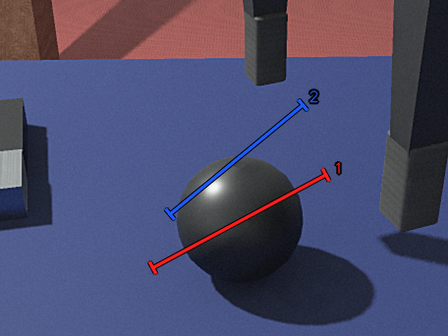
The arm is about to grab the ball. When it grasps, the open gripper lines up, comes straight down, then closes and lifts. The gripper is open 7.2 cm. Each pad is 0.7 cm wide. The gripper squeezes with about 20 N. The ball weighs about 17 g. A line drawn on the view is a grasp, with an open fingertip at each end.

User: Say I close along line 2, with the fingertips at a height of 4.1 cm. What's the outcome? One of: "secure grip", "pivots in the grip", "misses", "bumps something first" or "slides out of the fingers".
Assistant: misses
